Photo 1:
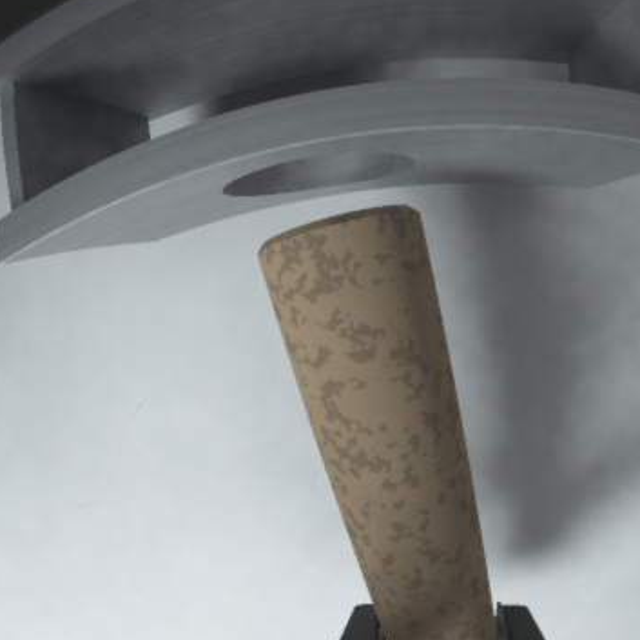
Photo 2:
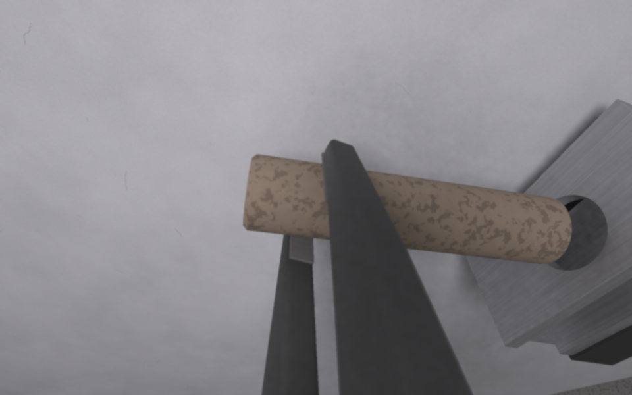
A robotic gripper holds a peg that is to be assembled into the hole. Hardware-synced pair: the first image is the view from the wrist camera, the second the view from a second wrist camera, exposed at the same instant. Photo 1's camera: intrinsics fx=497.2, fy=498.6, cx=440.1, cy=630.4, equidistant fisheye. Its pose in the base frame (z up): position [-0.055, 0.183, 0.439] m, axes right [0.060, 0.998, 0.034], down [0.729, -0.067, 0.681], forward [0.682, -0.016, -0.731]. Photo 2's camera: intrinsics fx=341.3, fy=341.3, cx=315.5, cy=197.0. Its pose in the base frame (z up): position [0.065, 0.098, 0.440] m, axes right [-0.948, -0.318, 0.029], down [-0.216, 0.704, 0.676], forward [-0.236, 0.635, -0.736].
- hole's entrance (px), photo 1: (318, 174)
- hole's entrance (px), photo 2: (566, 232)
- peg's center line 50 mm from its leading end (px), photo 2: (435, 216)

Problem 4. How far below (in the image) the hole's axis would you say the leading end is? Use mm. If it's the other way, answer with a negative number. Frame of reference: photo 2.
1
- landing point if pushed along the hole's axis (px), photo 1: (330, 173)
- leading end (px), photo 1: (335, 222)

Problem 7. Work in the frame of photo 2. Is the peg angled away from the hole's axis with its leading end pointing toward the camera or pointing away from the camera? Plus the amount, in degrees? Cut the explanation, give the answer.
toward, 5°

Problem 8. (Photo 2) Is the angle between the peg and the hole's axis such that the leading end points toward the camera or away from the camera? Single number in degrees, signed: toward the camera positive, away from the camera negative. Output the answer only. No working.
5
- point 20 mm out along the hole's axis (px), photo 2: (528, 222)
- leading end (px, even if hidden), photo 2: (544, 230)

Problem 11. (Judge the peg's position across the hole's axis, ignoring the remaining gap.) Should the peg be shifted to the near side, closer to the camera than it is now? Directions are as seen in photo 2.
Yes

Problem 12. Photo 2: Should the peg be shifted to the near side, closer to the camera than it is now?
Yes
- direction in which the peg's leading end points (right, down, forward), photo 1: [-0.18, -0.71, -0.68]
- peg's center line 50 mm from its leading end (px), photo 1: (398, 466)
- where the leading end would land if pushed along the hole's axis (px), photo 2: (562, 234)
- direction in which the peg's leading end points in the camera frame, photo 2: [0.98, 0.13, 0.15]
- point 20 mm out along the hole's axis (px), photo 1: (331, 278)

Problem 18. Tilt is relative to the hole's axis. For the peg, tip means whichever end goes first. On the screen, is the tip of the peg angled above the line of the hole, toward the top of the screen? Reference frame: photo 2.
Yes
